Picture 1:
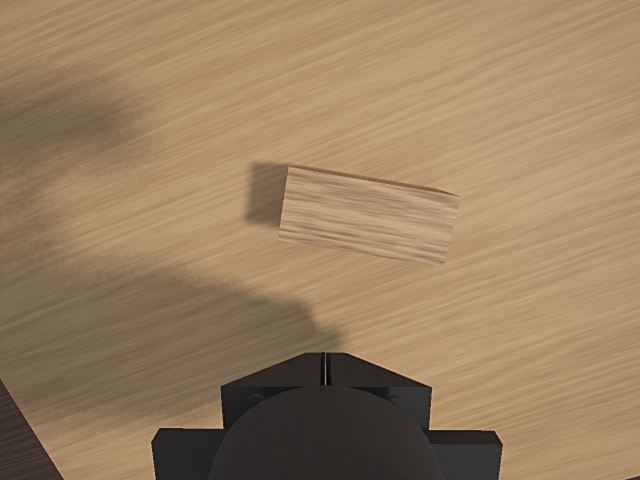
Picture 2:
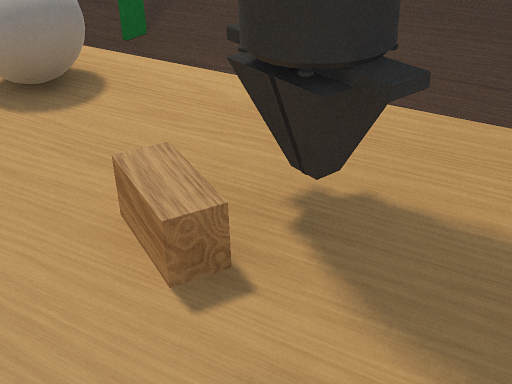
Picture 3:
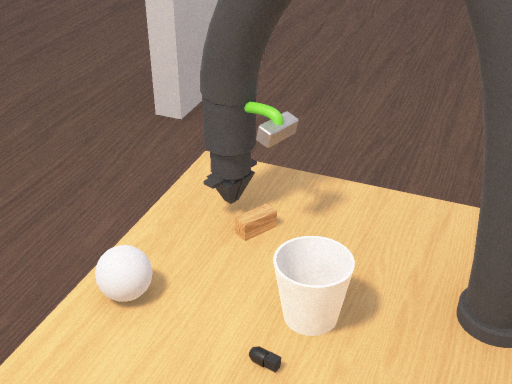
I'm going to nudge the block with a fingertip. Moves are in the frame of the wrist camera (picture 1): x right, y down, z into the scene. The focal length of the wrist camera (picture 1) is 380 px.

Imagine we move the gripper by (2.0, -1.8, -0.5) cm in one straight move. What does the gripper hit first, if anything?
Nothing

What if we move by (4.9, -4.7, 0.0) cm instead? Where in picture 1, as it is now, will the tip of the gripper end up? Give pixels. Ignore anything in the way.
(452, 245)
